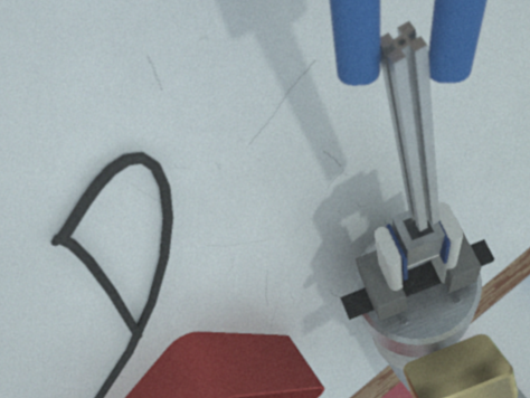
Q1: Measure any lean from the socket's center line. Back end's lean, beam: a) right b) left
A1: b
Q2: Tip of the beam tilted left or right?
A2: Right
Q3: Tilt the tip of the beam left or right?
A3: Left
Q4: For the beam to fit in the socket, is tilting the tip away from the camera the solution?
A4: No
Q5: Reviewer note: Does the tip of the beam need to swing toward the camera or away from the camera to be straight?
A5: The tip needs to swing 2.6° toward the camera.
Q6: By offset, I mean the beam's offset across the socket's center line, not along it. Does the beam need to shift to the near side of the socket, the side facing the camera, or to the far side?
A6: far
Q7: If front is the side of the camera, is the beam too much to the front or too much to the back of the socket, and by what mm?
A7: Too much to the front, 3.4 mm.
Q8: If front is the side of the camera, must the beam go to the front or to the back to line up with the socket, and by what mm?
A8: To the back, 3.4 mm.
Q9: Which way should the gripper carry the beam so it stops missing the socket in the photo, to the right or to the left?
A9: It should carry it to the left.
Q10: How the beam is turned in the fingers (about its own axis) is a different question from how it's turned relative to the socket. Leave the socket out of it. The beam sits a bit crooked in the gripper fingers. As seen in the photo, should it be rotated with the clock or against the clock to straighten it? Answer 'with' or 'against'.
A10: with
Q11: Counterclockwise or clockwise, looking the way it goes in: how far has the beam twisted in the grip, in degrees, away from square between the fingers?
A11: counterclockwise, 28.4 degrees
